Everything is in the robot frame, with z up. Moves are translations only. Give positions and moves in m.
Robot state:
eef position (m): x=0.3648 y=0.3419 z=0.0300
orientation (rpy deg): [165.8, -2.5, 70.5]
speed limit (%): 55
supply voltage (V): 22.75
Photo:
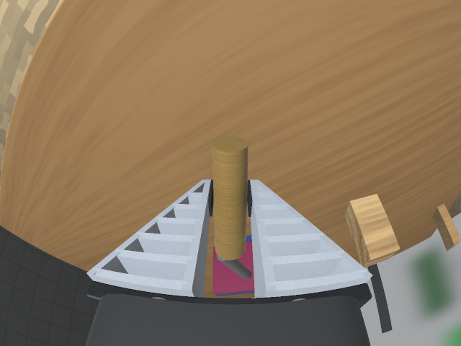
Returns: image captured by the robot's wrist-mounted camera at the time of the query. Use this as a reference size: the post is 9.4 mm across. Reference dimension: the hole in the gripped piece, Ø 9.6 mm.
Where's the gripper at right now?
x=0.3648 y=0.3419 z=0.0300
